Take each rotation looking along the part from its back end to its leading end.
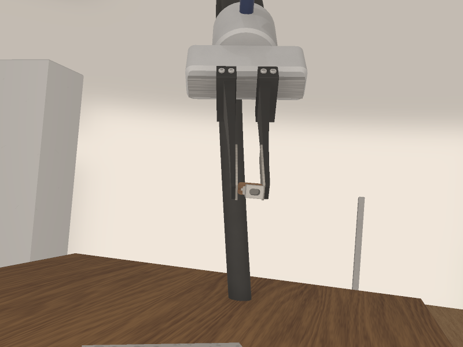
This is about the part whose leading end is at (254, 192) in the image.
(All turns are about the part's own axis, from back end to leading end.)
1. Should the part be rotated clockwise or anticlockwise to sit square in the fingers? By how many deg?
4° clockwise
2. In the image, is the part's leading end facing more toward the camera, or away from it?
toward
